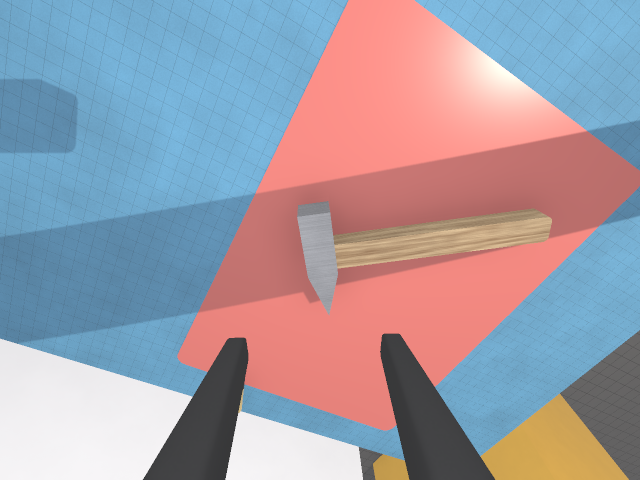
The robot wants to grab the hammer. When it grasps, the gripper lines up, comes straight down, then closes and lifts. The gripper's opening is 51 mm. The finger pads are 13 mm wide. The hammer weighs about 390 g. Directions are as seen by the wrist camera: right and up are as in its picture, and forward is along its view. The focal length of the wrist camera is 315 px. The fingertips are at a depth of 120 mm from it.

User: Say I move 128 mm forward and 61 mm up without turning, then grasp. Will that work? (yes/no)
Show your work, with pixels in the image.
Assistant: Open fingertips: (284, 215) and (349, 213)
Their height above the table: 7 mm
Way in: clear.
The fingers overlap it by 17 mm from their tips.
Width at the pads: 25 mm
Once gripped, the pads press on it head-on.
Weight: about 390 g
Center of mass: (332, 250), 35 mm horizontally from the middle of where it's gripped
The pads can hold that.
Answer: yes
